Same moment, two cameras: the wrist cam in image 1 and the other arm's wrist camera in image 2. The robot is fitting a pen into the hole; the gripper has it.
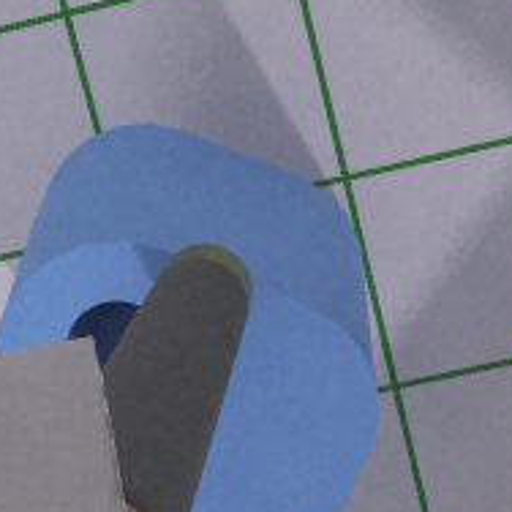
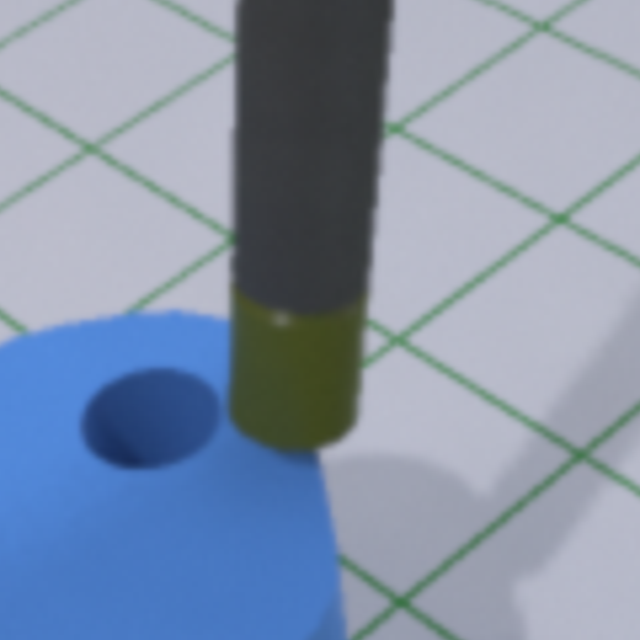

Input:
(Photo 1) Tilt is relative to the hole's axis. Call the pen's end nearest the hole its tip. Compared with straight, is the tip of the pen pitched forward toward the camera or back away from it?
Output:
The tip is pitched back away from the camera.
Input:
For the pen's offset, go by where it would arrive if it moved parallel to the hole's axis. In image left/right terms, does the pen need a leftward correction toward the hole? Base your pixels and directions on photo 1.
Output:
Yes
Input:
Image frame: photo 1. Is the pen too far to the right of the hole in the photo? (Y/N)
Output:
Y
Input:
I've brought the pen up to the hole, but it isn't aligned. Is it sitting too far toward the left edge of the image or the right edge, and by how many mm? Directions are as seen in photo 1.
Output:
The right edge, 7.5 mm
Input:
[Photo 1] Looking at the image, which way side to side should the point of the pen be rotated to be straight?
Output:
Left
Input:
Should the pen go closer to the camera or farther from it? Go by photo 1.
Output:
Farther
